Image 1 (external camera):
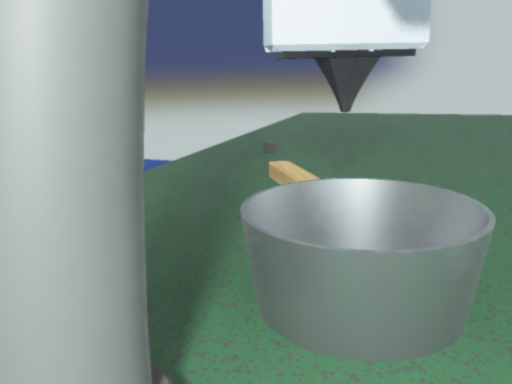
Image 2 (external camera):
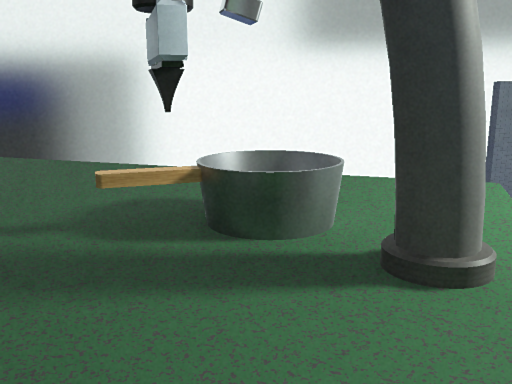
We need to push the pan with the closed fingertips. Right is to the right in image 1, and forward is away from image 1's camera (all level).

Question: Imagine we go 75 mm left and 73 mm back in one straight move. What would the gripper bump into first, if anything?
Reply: Nothing
